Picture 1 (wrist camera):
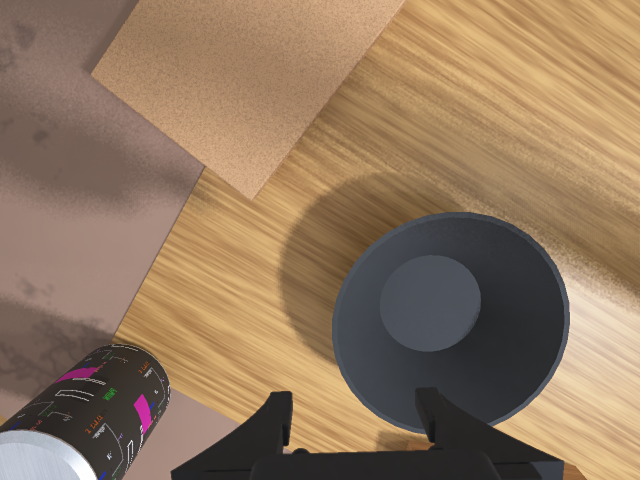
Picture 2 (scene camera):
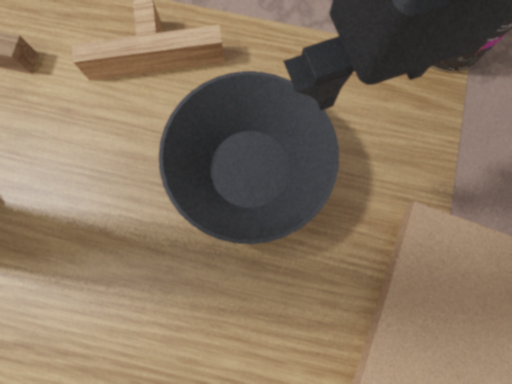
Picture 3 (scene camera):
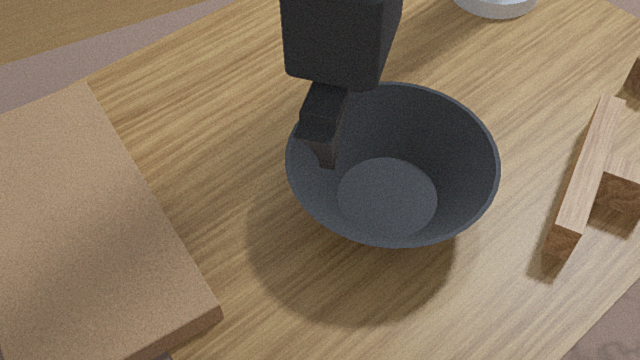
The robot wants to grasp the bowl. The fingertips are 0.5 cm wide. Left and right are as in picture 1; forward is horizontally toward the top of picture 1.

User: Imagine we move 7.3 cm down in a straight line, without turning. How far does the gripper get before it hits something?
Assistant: All the way
